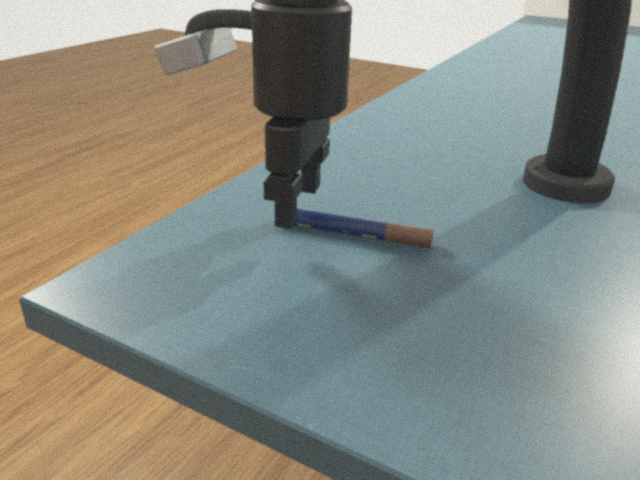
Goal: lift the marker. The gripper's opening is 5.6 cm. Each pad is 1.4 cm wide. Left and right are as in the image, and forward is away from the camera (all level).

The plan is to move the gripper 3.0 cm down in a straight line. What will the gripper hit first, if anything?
The table
